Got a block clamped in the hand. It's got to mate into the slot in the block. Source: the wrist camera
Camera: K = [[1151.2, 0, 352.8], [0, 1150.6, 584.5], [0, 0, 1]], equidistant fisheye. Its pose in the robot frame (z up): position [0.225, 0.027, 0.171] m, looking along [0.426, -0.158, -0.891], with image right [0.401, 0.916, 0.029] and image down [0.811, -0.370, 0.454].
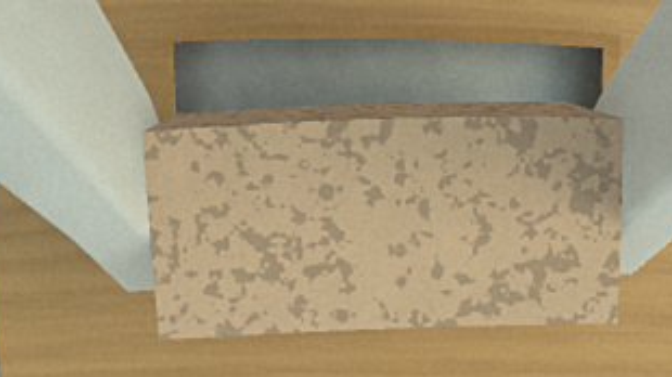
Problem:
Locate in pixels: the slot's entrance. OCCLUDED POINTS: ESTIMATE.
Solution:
(390, 148)

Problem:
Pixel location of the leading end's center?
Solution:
(374, 189)

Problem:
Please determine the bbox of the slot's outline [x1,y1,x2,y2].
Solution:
[172, 42, 605, 260]

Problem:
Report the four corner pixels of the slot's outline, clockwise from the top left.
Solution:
(172, 42), (605, 47), (594, 260), (179, 258)

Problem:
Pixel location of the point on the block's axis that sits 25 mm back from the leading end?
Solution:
(385, 219)

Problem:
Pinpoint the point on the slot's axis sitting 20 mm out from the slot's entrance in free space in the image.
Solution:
(401, 164)

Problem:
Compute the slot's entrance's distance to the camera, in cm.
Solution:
15.2 cm

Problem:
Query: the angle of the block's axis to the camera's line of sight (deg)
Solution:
8°

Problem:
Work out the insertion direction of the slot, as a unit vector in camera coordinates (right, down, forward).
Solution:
[-0.03, -0.45, 0.89]

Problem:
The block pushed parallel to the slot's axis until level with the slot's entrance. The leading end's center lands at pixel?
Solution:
(373, 185)

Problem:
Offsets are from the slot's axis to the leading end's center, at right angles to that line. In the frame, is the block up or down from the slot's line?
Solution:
It's down from the line in the frame.

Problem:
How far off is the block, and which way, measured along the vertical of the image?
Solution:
4.9 mm toward the bottom

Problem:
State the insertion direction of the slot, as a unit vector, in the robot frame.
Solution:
[0.00, 0.00, -1.00]

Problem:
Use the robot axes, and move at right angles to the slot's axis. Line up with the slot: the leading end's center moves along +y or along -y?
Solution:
+y

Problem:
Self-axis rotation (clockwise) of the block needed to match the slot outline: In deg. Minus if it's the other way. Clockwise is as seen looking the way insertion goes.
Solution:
+2

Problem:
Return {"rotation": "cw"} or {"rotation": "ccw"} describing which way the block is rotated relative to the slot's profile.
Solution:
{"rotation": "ccw"}

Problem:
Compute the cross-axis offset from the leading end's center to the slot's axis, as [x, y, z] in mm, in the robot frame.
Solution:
[-3.6, 4.0, 0.0]
